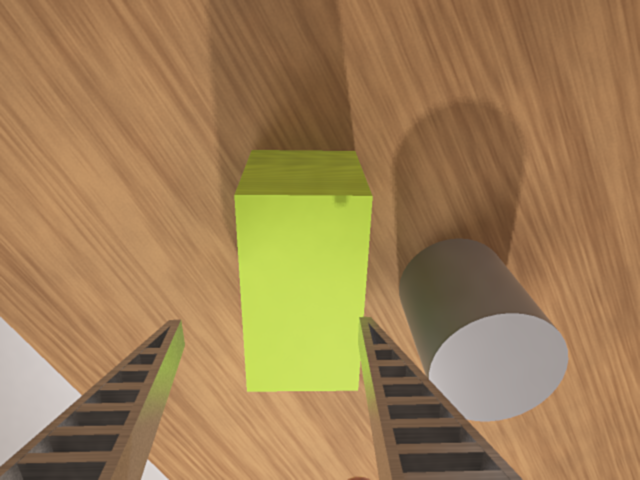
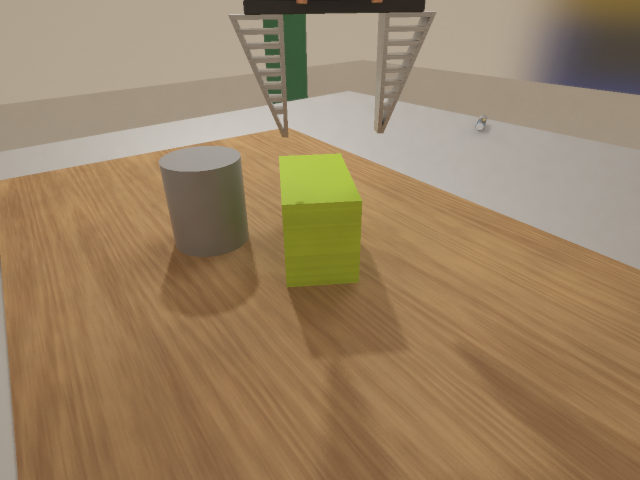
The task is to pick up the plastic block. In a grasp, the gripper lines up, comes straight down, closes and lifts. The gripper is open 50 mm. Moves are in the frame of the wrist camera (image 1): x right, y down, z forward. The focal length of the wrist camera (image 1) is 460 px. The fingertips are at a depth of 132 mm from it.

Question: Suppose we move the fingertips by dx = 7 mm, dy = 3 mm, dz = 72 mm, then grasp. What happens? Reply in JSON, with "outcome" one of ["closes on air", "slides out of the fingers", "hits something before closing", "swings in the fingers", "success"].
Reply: {"outcome": "success"}

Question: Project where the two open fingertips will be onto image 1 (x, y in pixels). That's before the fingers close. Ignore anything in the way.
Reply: (247, 305) and (360, 304)
